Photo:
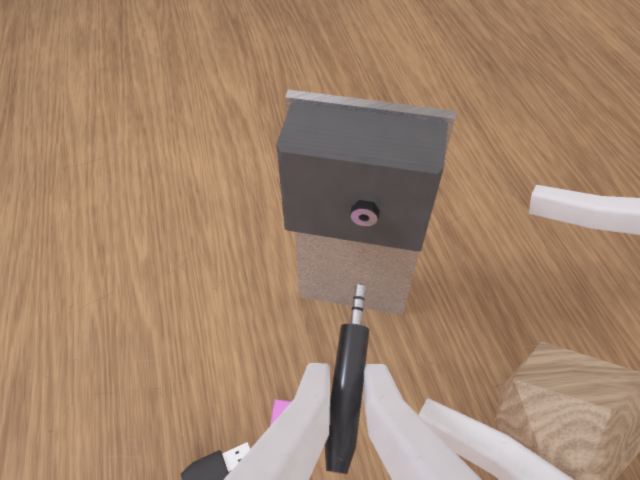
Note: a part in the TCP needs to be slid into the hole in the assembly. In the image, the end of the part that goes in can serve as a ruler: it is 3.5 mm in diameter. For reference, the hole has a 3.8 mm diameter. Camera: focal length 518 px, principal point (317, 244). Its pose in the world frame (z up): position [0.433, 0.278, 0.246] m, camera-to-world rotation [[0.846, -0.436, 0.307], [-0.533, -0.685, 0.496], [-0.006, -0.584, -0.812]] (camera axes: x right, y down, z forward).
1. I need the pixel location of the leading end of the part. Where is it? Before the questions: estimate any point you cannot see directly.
(360, 285)
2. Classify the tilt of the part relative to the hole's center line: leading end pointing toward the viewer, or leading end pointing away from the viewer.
toward
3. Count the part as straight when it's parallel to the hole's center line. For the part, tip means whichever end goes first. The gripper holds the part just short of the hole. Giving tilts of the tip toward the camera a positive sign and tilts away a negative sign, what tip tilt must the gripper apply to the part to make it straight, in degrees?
-9.5°
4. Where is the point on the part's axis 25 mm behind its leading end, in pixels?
(350, 364)
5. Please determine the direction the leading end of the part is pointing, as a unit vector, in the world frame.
[0.65, 0.74, 0.17]
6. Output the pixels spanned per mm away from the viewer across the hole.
1.8
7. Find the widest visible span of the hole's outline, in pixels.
11
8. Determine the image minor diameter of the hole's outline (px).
7
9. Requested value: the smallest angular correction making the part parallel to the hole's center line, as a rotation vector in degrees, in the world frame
[-7, 7, -3]
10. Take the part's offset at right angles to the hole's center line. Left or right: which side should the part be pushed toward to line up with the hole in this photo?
left
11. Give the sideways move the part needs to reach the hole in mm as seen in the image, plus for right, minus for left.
-2.9 mm
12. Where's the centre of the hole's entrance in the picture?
(364, 217)
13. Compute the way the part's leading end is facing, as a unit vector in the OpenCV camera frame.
[0.15, -0.89, 0.43]
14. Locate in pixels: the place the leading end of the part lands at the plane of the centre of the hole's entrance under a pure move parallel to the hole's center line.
(372, 221)
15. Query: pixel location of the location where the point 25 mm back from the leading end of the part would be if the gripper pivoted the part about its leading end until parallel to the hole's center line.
(347, 359)
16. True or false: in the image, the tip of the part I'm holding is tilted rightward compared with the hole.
False
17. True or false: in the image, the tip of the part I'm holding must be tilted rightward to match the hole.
True
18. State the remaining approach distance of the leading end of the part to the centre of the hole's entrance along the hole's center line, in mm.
25.9 mm
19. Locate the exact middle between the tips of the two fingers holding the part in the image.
(346, 382)
